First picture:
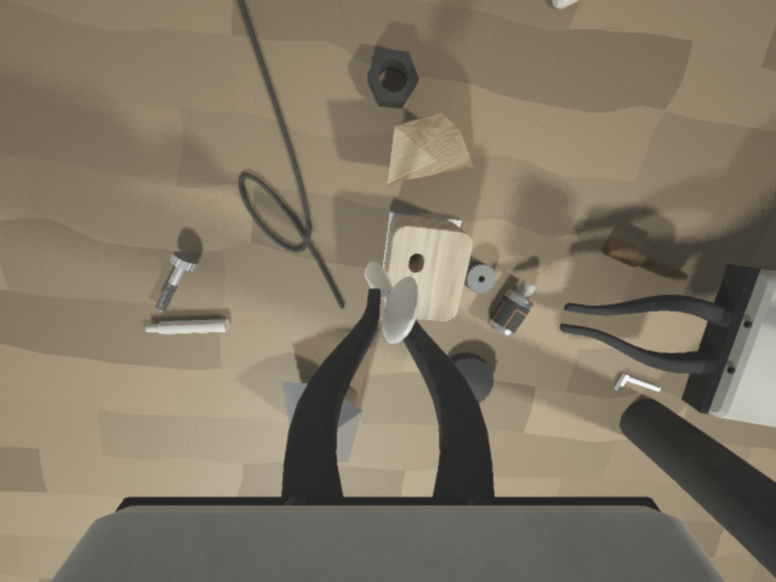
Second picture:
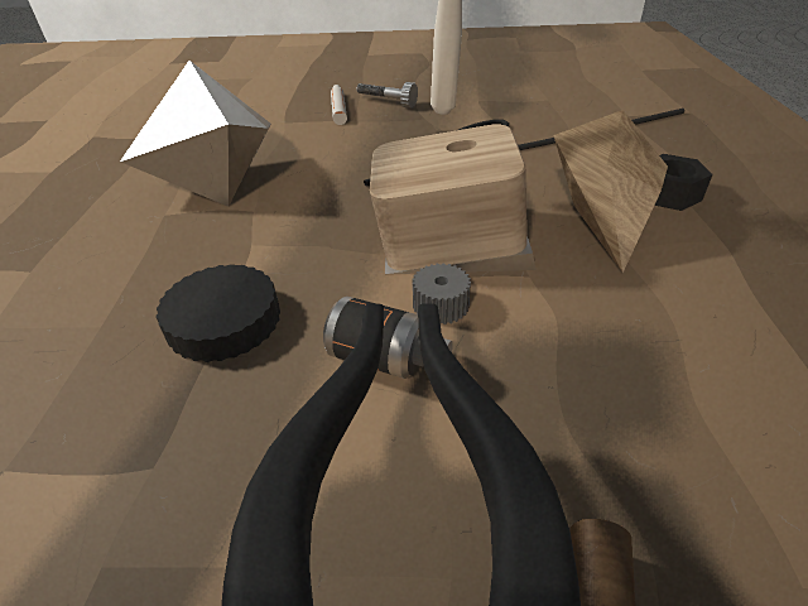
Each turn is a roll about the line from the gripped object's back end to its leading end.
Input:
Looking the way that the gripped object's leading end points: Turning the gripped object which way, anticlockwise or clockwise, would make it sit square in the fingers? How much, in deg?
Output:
anticlockwise, 24°

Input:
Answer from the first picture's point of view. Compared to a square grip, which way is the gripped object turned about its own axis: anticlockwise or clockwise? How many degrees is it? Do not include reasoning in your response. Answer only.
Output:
clockwise, 24°

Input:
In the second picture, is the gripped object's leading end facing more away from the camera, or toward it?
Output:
away

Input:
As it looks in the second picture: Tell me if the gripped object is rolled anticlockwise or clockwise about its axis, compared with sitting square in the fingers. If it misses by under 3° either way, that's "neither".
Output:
clockwise

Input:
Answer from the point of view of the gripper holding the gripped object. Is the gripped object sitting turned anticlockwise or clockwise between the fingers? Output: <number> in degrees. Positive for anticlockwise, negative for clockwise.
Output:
-24
